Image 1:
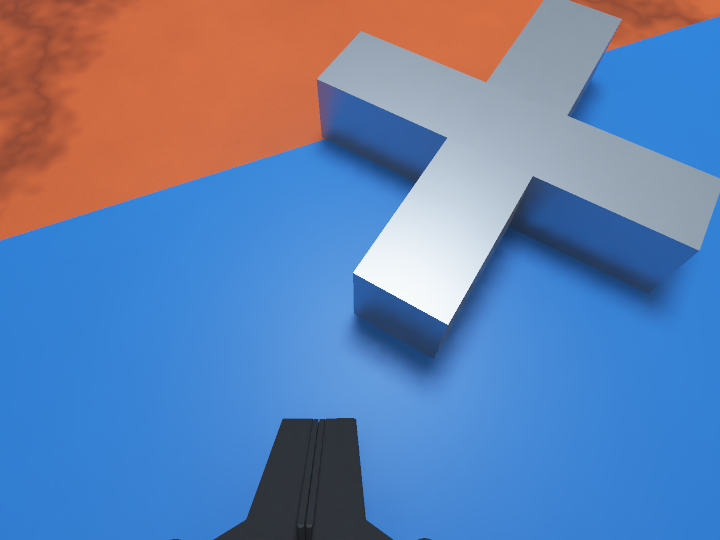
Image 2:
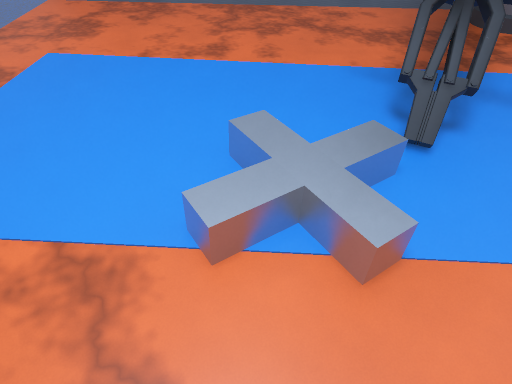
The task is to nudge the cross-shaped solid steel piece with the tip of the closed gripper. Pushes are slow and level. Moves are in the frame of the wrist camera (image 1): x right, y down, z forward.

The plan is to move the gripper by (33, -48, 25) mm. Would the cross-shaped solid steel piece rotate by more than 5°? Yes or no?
No

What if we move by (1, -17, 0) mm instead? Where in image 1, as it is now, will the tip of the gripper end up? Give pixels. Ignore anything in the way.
(322, 372)
